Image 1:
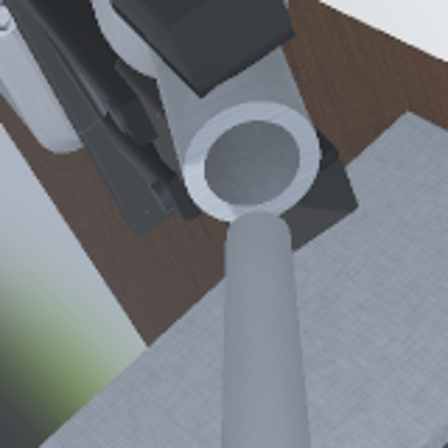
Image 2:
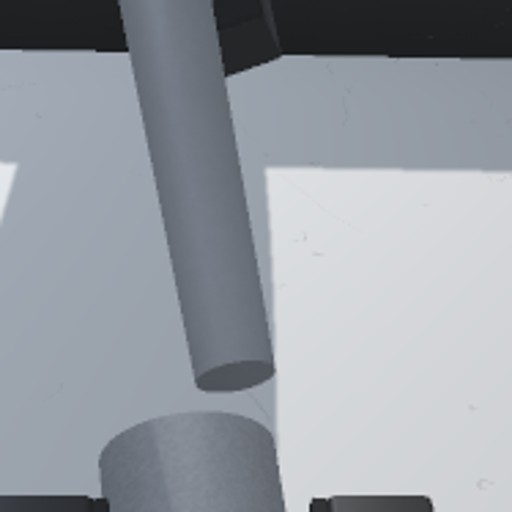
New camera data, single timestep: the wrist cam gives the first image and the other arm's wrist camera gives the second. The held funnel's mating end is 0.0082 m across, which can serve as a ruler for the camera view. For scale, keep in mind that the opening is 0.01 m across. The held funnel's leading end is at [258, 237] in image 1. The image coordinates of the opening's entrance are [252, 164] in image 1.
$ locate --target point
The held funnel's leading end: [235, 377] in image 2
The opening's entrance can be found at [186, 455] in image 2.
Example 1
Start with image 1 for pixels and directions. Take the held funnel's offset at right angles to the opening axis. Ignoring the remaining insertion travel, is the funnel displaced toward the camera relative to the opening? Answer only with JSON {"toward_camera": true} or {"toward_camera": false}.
{"toward_camera": false}
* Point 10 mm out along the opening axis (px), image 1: [271, 221]
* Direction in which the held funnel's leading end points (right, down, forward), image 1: [0.01, -0.74, 0.67]
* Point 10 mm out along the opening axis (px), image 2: [173, 349]
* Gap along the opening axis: 5.6 mm
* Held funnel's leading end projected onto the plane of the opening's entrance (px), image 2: [244, 438]
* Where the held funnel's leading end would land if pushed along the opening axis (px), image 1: [248, 206]
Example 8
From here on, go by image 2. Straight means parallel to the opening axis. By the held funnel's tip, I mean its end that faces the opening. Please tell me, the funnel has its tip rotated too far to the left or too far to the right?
Too far to the right.
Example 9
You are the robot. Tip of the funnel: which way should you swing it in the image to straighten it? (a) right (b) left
b
